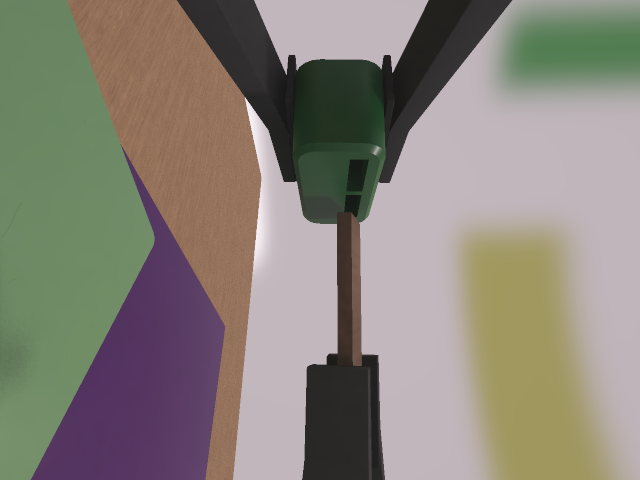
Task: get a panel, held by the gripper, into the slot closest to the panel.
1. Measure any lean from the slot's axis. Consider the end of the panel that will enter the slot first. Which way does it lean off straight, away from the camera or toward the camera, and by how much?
Toward the camera, 7°
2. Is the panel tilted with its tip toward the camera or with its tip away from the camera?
It's tilted 7° with its tip toward the camera.
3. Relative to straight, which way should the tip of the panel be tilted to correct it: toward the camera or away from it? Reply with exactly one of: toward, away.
away
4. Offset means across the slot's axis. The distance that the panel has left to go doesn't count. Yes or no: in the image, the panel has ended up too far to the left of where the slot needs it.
Yes
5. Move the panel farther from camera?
No
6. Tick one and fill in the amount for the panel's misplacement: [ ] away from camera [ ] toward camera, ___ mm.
Away from camera, 2 mm
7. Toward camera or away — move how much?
2 mm toward the camera.
